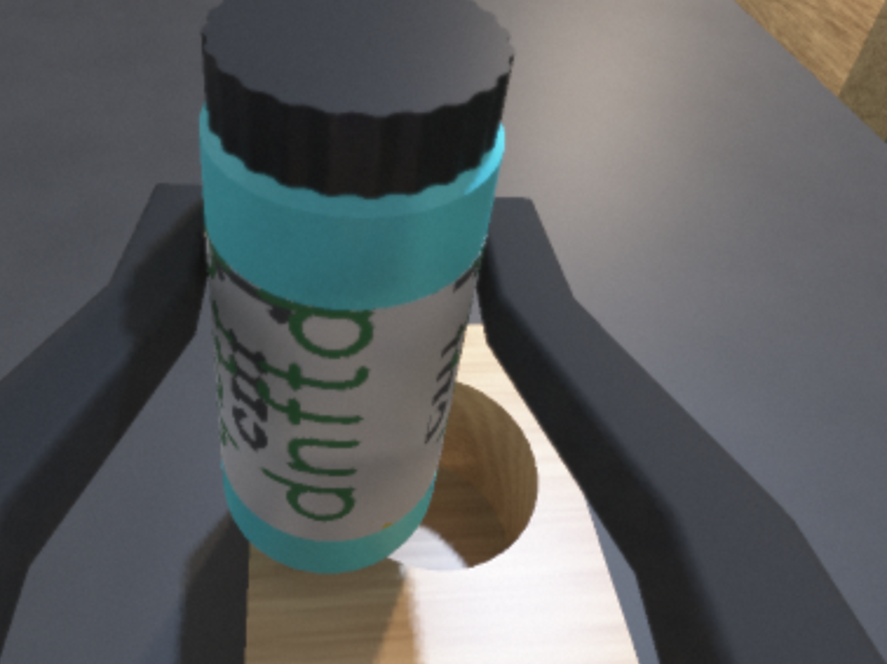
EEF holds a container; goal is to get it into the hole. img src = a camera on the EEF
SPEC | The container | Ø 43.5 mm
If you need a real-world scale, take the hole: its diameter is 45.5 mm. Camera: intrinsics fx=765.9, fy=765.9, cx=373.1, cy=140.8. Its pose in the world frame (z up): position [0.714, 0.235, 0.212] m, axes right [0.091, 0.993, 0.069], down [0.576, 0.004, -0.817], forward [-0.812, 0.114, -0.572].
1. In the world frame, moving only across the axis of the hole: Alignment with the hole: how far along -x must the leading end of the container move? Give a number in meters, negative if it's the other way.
+0.0020
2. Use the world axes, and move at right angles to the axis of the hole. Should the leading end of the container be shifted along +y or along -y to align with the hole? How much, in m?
0.0225 m +y
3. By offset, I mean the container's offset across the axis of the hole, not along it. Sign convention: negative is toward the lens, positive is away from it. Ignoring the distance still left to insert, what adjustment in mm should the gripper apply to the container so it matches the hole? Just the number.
6.9
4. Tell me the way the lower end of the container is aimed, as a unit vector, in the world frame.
[0.00, 0.00, -1.00]
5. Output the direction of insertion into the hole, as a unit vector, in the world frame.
[0.00, 0.00, -1.00]
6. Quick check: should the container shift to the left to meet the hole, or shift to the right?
It should shift to the right.
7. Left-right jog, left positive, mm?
-21.6 mm
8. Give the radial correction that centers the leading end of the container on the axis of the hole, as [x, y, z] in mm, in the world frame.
[-2.0, 22.5, 0.0]
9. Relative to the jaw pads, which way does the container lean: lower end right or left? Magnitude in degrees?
0 degrees
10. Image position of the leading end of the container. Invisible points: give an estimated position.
[329, 470]
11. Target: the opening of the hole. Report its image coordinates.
[432, 462]
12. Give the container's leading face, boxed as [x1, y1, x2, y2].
[233, 392, 422, 567]
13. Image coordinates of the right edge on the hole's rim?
[538, 479]
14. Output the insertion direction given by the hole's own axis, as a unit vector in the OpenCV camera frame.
[-0.07, 0.82, 0.57]
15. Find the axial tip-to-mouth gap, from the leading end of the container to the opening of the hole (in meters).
0.0018
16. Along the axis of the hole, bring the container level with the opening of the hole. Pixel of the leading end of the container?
[328, 475]
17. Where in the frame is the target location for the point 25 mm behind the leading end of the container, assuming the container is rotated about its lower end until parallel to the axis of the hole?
[333, 395]
